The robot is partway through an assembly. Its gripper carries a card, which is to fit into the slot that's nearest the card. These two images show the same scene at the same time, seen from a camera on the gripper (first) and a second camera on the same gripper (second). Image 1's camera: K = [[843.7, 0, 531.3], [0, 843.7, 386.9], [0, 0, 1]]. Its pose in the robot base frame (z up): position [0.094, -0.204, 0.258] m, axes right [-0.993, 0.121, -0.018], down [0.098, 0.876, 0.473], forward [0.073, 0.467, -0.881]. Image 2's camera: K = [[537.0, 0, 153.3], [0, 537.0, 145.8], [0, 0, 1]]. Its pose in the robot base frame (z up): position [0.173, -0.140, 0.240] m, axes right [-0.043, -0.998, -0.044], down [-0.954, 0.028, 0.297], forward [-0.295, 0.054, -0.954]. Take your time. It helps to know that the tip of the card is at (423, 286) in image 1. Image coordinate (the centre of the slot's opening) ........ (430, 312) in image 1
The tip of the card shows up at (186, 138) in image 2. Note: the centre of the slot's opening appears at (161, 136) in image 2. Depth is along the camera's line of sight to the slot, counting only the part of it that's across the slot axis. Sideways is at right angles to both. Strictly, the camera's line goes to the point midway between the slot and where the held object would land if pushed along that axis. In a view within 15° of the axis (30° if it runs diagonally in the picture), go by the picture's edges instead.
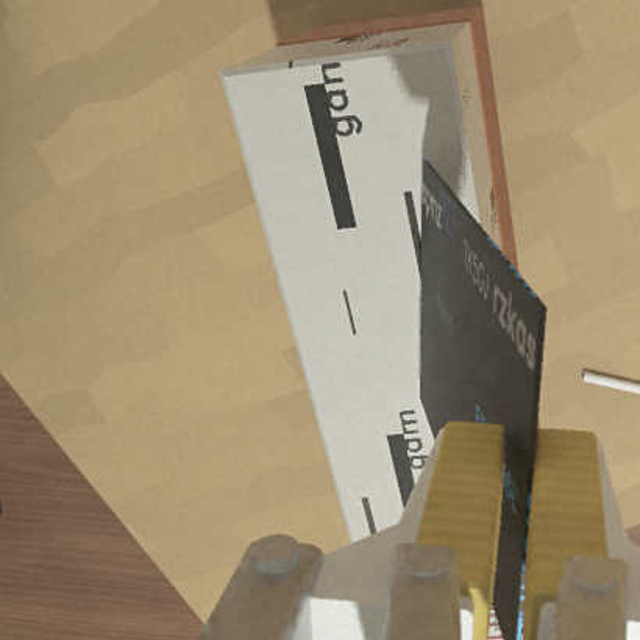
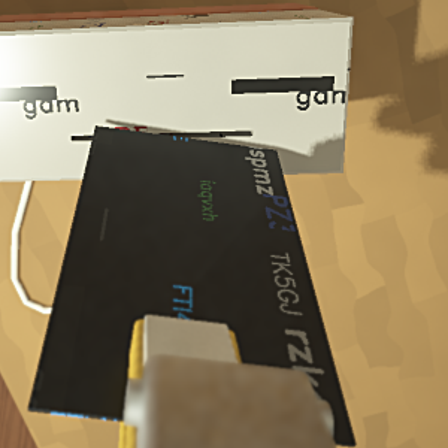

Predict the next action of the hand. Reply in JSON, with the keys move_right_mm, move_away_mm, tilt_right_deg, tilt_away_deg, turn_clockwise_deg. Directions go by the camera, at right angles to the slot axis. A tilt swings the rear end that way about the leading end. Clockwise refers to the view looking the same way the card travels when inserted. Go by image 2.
{"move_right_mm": -7.6, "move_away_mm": 0.4, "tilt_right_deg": -1, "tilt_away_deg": -17, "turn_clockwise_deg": -11}
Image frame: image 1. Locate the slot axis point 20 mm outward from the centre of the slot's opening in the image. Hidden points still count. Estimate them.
(418, 351)
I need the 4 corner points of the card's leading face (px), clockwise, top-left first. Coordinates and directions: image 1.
(422, 165), (426, 165), (423, 392), (419, 393)
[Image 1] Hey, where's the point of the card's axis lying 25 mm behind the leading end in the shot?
(443, 329)
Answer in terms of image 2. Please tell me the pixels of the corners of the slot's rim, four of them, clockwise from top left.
(72, 135), (250, 130), (250, 136), (73, 141)
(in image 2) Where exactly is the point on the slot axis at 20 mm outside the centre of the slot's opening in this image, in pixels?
(158, 157)
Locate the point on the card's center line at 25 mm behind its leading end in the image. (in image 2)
(187, 192)
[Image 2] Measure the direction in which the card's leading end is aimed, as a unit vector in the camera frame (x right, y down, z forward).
[0.04, -0.56, 0.83]
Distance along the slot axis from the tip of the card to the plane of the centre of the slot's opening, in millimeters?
3.4 mm
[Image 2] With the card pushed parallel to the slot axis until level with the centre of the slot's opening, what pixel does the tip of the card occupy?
(186, 135)
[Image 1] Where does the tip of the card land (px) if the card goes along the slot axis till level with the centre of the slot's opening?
(425, 280)
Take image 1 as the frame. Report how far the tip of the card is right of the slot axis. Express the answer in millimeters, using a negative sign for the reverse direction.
-3.4
